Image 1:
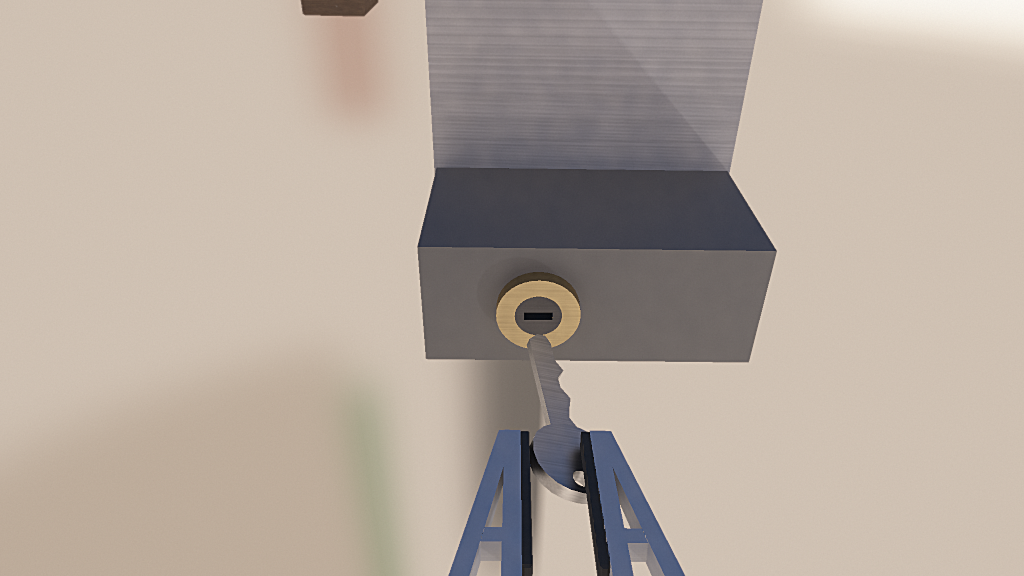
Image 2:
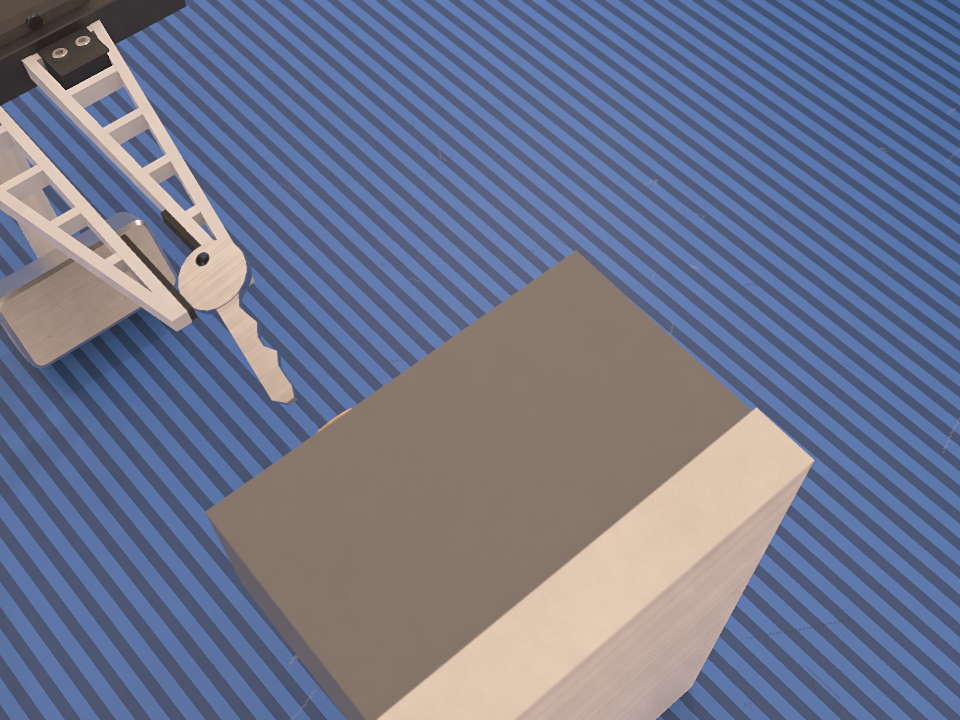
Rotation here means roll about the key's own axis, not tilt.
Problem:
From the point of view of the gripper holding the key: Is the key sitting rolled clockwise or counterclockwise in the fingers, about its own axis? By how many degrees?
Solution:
19.7 degrees clockwise
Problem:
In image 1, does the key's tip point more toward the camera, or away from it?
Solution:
away
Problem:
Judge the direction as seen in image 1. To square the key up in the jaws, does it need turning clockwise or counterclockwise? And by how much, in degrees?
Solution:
19.7 degrees counterclockwise
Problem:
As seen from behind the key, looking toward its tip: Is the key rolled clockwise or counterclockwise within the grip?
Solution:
clockwise
